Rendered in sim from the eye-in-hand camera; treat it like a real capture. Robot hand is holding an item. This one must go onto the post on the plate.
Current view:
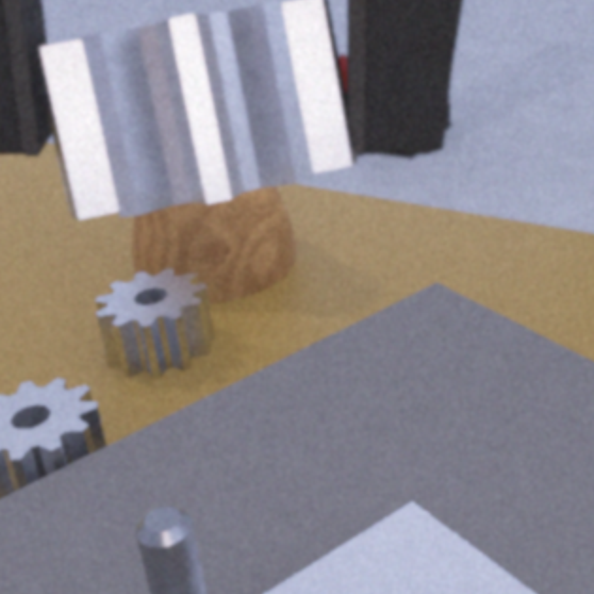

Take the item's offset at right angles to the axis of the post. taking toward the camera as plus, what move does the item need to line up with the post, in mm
-6.4 mm
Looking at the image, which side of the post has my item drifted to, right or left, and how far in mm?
Right, 11.0 mm
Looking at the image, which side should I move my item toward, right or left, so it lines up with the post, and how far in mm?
Left, 11.0 mm
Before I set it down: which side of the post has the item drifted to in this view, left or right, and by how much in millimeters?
Right, 11.0 millimeters
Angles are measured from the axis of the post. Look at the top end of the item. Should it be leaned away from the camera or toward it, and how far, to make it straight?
Toward the camera, 18 degrees
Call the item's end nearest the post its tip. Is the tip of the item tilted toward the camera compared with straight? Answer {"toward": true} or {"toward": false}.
{"toward": true}
